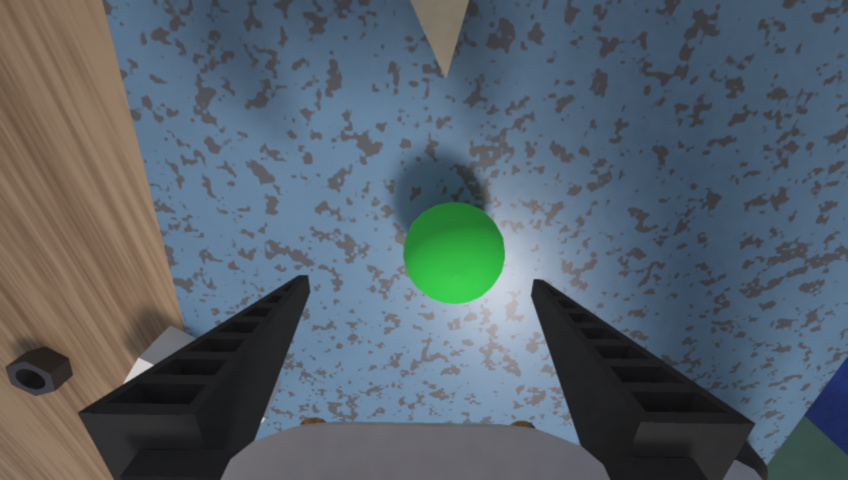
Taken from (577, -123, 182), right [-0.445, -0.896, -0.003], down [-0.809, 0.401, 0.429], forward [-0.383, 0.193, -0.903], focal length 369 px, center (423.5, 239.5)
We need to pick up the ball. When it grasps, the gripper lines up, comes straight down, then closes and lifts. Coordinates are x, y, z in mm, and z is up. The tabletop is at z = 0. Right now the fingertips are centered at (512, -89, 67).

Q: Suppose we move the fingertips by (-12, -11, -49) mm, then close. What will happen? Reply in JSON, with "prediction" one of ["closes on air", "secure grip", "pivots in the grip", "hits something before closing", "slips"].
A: {"prediction": "secure grip"}
